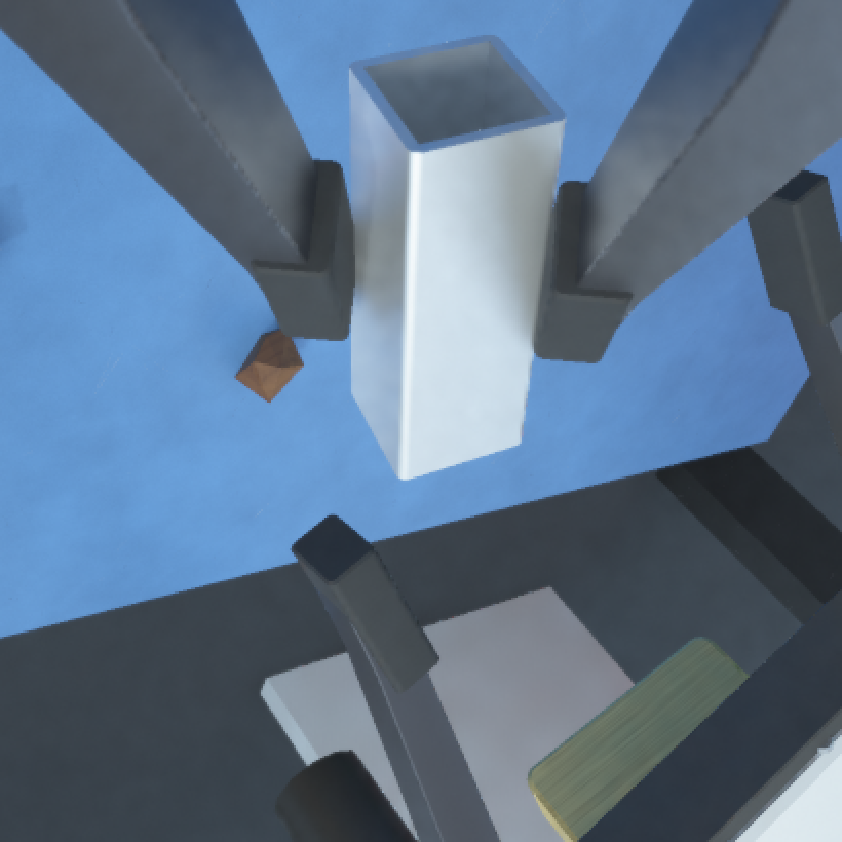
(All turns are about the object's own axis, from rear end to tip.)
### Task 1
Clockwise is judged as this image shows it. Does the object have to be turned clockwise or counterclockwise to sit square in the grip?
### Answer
clockwise
